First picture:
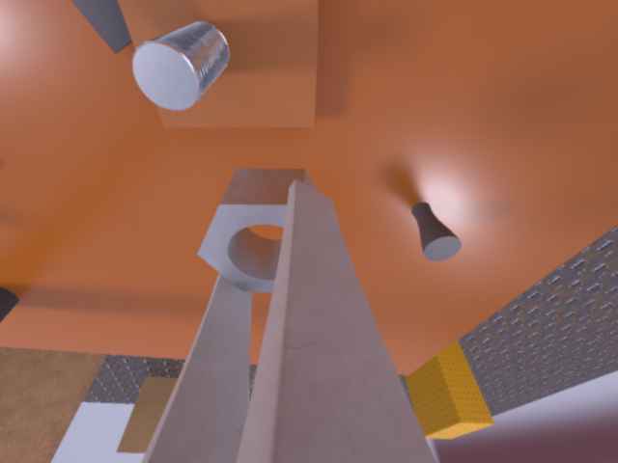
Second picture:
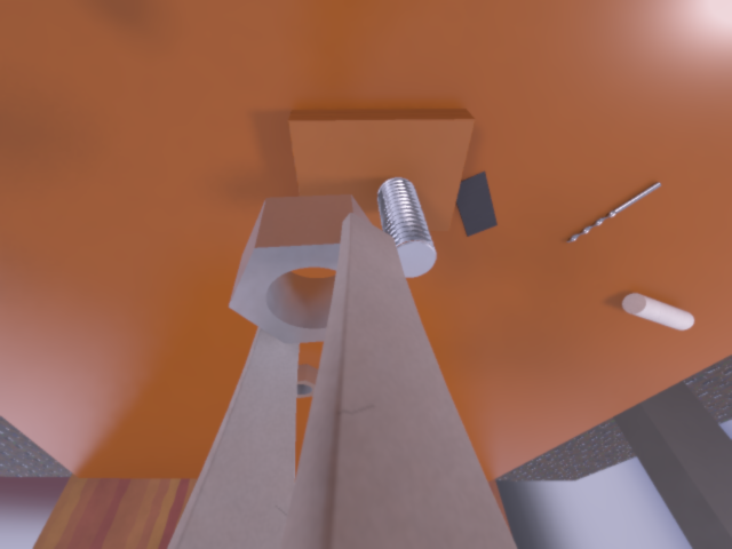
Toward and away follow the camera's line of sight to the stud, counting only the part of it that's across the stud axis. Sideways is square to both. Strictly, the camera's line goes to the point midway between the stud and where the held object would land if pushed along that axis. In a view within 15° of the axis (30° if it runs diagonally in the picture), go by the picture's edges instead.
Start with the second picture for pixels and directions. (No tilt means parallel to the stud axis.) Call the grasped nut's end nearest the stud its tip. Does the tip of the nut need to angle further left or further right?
Further right

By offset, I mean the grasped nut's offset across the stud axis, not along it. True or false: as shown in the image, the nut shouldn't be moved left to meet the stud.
True

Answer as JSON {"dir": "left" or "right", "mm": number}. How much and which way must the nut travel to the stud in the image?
{"dir": "right", "mm": 29.2}

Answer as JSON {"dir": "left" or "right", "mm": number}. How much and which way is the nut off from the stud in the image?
{"dir": "left", "mm": 29.2}

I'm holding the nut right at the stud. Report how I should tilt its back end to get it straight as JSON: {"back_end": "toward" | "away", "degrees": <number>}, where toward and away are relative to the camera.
{"back_end": "toward", "degrees": 2.0}

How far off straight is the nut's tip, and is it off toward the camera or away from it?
2.0°, toward the camera

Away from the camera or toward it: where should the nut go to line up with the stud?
Away from it
